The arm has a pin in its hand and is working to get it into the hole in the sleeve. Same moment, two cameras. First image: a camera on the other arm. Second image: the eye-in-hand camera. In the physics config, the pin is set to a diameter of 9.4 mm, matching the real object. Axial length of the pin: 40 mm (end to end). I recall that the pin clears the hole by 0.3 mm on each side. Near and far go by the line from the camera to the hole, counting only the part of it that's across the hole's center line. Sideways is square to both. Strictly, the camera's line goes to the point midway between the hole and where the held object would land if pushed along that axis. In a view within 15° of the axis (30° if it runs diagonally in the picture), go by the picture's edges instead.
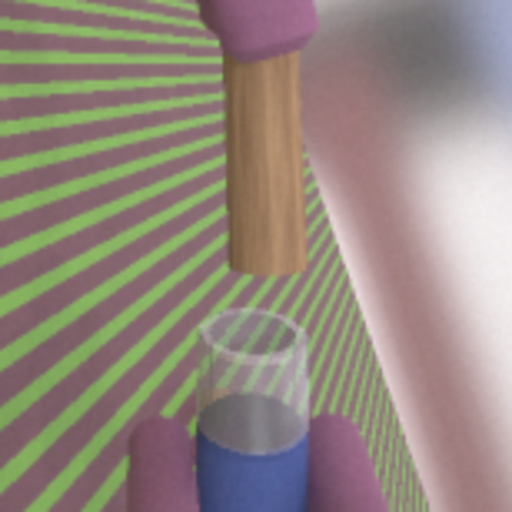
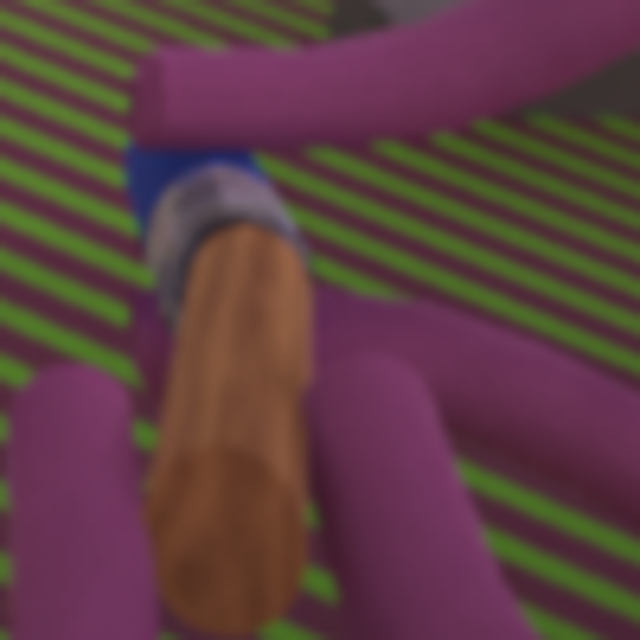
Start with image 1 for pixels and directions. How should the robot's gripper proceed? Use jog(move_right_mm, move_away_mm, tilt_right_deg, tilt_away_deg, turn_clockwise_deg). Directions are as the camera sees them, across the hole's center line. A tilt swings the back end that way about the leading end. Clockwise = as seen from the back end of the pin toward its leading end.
jog(-1.7, -0.3, 3, -10, 0)
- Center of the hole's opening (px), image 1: (252, 332)
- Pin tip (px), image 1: (268, 266)
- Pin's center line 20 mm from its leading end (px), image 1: (261, 89)
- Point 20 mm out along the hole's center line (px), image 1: (254, 158)
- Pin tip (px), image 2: (249, 291)
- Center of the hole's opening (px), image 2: (236, 284)
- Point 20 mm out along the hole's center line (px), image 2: (276, 376)
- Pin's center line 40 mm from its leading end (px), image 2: (223, 539)
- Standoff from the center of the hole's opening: 7.6 mm
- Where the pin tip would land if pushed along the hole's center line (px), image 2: (235, 261)
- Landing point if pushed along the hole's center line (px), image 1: (267, 332)
